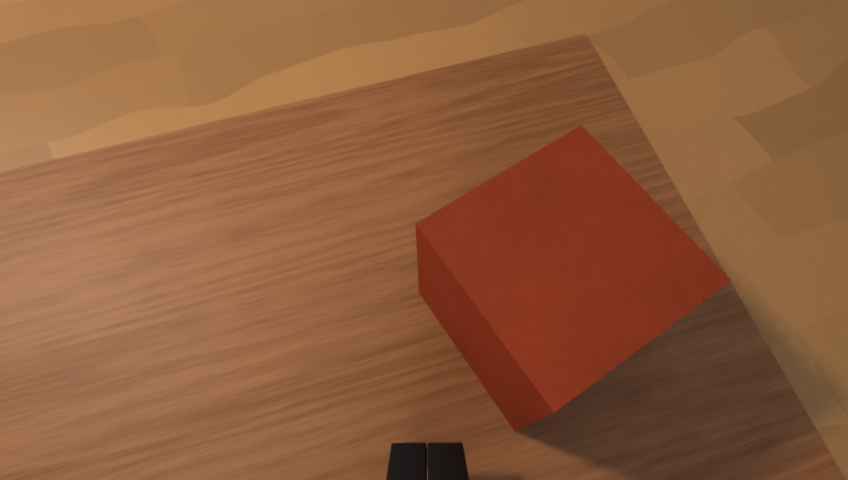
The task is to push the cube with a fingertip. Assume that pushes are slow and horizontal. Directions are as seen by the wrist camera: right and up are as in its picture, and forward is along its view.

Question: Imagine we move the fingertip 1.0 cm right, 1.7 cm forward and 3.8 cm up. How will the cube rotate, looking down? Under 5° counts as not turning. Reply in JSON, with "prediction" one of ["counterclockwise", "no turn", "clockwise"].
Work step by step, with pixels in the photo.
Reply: The push goes from (427, 471) to (460, 310).
In the photo, it goes mostly up.
The center of mass is at (545, 287). Projected to the push's height, it's at (535, 303).
The push's line passes left of the center of mass.
Pushing up, left of the center of mass, turns it clockwise.
Answer: {"prediction": "clockwise"}
